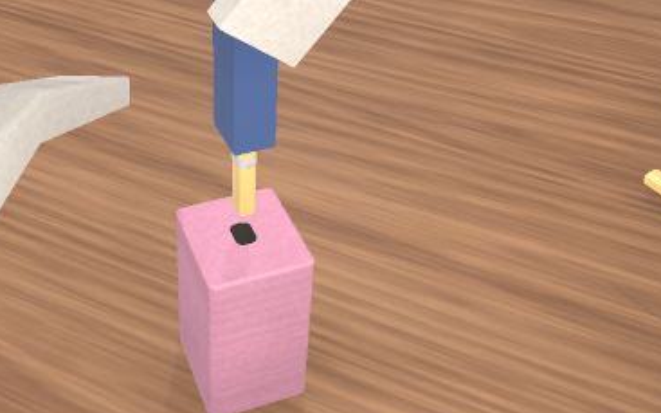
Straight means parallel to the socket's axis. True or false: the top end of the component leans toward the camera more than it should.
False
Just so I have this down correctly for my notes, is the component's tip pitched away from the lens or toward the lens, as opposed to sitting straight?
Toward
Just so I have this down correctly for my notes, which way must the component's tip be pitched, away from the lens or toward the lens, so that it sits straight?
Away
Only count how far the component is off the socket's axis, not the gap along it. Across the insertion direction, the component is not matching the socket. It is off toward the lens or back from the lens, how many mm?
Back from the lens, 1.1 mm.
